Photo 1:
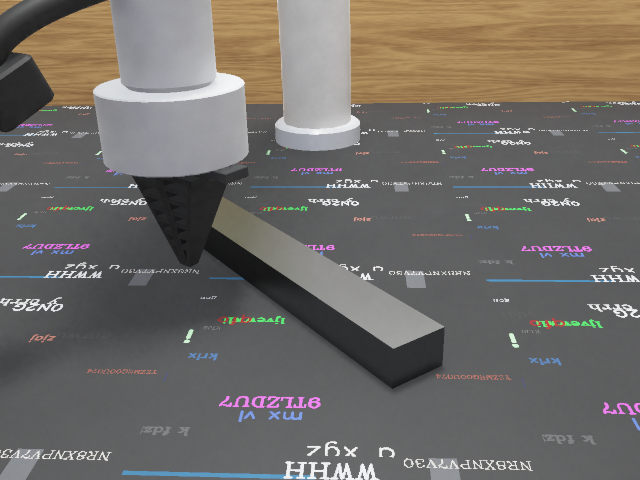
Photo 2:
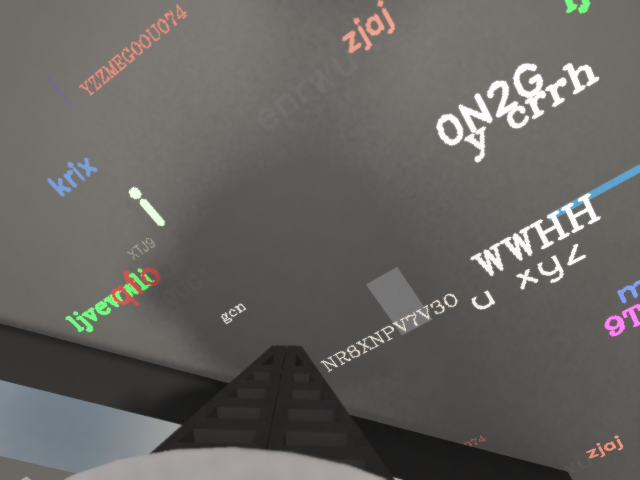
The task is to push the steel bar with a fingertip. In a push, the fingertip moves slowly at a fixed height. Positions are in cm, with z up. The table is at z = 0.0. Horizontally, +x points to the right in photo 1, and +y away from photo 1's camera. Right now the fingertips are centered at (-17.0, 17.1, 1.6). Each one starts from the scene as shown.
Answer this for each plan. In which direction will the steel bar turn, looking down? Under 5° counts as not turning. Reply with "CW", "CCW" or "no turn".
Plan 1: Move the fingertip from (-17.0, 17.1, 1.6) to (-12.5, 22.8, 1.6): CW
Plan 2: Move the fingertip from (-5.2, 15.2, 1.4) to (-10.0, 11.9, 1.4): CW
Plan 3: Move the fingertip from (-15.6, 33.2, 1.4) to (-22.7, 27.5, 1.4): CCW
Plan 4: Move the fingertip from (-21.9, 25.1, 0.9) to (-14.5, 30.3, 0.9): CW
